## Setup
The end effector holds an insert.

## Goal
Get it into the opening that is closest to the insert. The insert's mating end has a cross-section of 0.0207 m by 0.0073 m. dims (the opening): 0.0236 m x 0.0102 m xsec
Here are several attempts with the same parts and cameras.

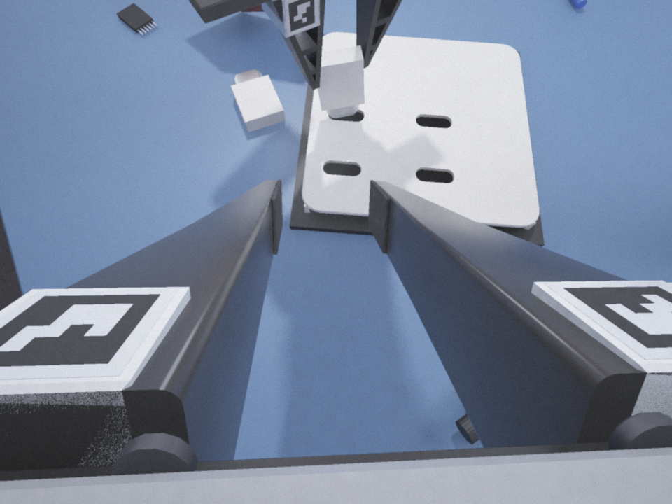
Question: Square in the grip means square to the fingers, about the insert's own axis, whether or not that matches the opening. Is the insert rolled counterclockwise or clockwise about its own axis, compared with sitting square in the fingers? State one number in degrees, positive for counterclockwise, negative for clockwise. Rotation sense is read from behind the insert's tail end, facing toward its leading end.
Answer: -24
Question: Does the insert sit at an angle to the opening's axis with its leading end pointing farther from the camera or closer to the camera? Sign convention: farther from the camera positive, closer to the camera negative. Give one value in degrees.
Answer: 0
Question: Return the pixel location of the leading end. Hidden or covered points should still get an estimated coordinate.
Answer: [343, 112]
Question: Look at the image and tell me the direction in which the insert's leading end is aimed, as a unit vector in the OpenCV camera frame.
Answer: [0.09, 0.36, 0.93]

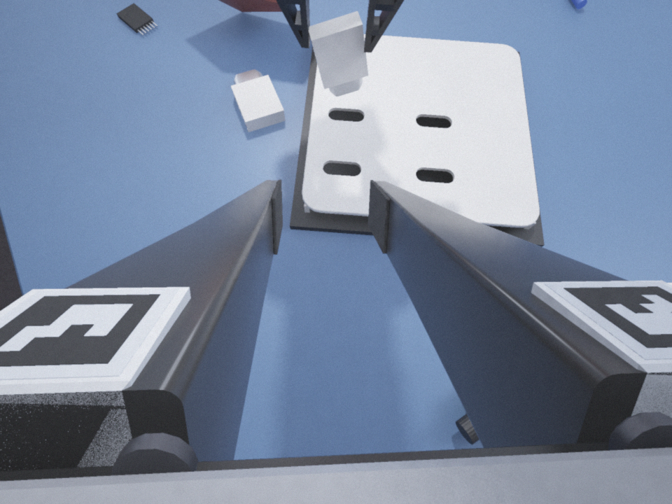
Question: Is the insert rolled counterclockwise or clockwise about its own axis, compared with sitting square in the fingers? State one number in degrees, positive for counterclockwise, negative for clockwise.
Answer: 17
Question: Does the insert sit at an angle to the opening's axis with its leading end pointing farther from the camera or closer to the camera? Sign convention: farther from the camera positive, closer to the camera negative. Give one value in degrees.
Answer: -1
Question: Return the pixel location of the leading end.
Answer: [346, 90]
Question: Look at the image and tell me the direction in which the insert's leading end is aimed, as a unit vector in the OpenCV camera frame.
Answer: [0.17, 0.37, 0.91]

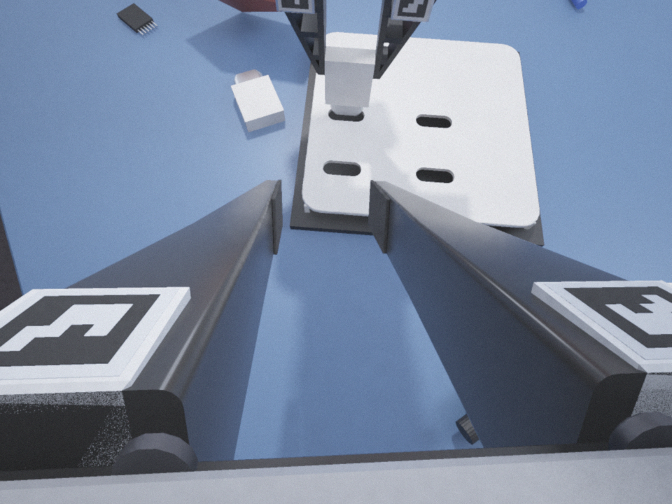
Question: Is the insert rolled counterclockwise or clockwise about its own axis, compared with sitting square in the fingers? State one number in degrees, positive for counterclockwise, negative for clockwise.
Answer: 0
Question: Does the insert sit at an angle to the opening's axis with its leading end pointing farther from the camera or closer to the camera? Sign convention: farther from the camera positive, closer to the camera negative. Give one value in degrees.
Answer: 0
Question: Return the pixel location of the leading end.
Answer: [346, 111]
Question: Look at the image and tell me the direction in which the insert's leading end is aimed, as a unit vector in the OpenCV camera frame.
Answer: [-0.02, 0.35, 0.94]

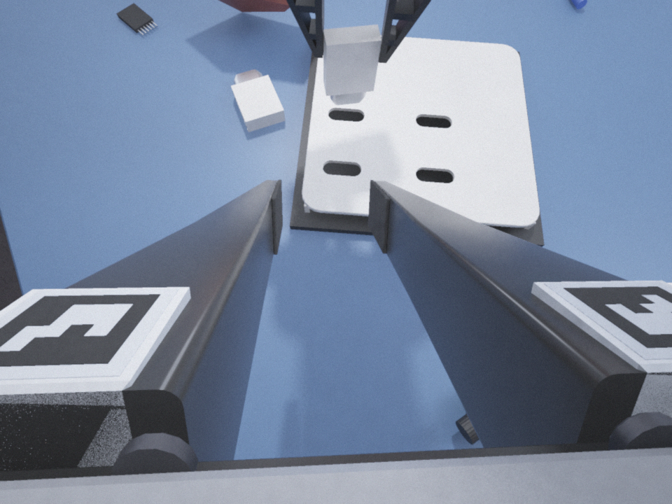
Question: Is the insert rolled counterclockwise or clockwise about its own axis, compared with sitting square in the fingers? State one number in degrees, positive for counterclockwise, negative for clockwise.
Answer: 13
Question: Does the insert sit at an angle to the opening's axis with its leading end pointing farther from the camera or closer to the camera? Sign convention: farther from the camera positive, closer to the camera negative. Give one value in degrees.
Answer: 0
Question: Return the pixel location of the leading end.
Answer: [347, 100]
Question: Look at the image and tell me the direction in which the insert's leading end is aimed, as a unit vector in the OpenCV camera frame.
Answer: [-0.03, 0.35, 0.94]

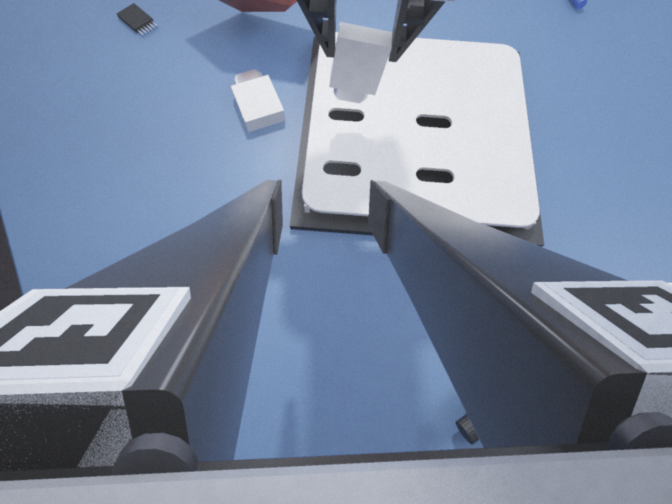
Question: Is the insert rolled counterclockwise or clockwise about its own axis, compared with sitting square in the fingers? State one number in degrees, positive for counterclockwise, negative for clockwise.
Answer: 0
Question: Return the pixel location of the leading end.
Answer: [349, 97]
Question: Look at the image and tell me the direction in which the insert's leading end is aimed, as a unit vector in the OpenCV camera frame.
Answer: [-0.16, 0.35, 0.92]

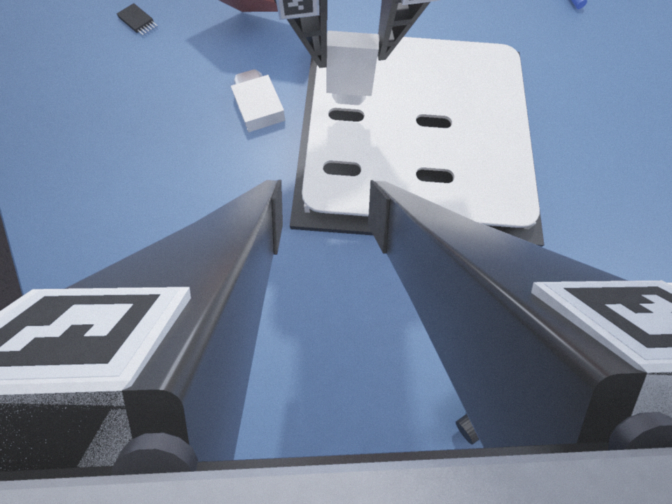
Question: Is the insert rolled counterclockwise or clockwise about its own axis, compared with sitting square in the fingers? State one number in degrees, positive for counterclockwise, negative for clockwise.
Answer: -13
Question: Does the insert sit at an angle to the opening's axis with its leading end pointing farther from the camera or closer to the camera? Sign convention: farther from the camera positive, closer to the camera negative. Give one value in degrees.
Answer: 0
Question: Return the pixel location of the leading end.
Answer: [348, 100]
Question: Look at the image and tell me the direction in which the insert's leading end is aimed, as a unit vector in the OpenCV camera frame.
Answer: [-0.02, 0.35, 0.93]

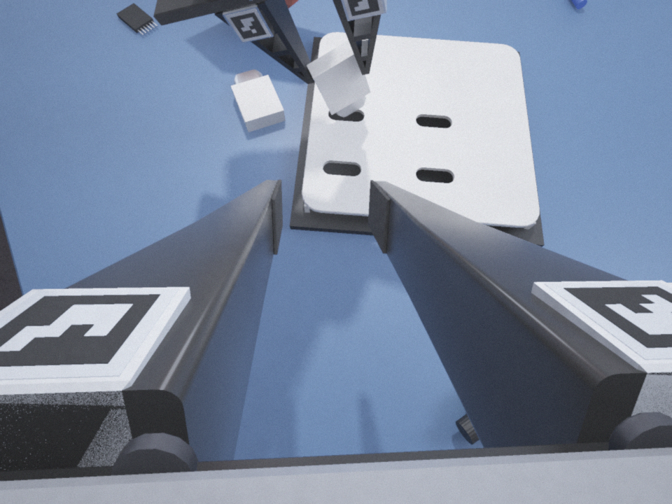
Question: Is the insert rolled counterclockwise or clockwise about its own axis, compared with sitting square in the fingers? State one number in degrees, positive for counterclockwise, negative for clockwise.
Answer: 27
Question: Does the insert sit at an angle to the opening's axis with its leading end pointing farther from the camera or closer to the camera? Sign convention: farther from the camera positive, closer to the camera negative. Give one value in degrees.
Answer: 6
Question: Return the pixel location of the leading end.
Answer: [352, 108]
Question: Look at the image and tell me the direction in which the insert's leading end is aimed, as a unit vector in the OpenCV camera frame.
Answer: [0.29, 0.27, 0.92]

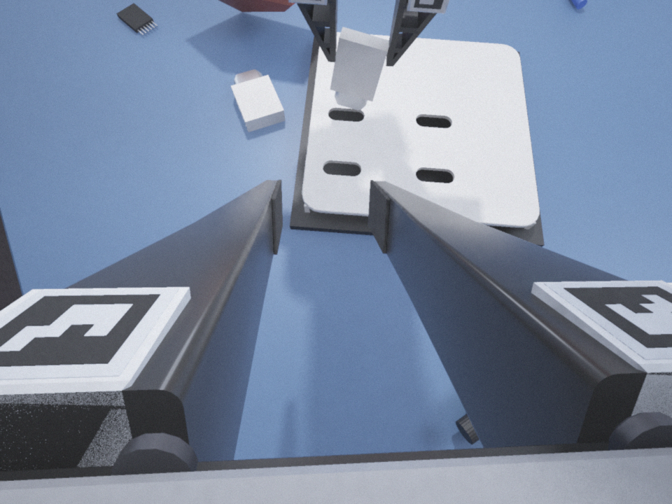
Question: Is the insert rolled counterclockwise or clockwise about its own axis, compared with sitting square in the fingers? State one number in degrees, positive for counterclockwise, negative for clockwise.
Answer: -8
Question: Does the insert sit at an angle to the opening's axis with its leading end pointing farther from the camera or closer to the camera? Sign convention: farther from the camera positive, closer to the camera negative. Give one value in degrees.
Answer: -9
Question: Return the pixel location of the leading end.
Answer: [349, 104]
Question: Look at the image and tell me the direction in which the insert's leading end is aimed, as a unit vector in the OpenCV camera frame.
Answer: [-0.16, 0.48, 0.86]
